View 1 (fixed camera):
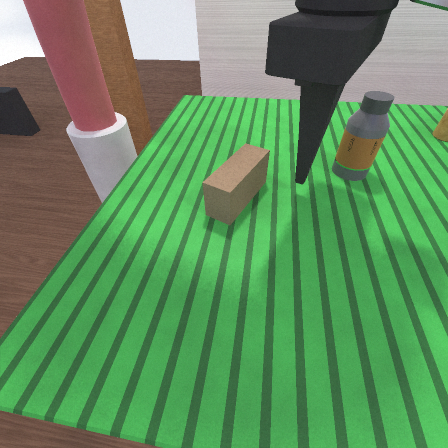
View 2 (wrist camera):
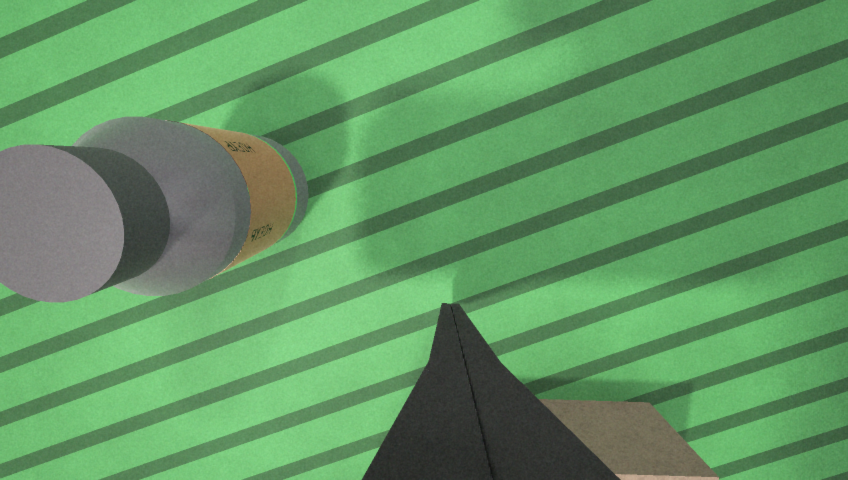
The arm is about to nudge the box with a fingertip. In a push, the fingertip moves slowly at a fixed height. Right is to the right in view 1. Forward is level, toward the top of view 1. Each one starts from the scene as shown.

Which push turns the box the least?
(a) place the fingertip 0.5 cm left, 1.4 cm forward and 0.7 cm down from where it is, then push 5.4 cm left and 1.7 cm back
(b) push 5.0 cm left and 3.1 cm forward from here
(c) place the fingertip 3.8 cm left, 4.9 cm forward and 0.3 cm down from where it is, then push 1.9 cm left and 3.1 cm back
(c)

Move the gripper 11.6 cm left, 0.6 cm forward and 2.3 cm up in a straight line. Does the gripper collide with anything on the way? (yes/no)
yes

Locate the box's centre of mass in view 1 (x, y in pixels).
(238, 182)

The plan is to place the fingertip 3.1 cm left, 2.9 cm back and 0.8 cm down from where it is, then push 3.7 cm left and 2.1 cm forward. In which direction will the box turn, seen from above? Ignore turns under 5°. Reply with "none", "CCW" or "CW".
none

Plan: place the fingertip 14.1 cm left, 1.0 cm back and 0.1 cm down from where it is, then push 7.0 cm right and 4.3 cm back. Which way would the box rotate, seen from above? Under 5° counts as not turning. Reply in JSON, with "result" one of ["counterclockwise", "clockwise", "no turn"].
{"result": "counterclockwise"}

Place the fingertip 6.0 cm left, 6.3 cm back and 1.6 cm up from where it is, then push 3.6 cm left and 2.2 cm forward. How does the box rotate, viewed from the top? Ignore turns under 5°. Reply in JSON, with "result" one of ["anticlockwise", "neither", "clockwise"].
{"result": "clockwise"}

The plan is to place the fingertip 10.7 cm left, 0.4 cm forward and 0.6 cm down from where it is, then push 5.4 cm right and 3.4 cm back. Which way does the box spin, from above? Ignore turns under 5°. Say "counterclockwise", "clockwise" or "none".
counterclockwise

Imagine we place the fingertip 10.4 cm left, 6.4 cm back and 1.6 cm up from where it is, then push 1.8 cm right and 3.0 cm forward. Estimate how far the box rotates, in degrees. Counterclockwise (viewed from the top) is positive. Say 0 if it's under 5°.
0

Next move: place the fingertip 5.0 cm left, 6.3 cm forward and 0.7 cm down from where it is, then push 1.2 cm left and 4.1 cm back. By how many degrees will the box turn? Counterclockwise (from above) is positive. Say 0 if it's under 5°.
0

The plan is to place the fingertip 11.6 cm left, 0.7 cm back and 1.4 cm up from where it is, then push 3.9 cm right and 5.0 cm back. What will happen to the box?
It slides, and turns counterclockwise by about 35° (seen from above).
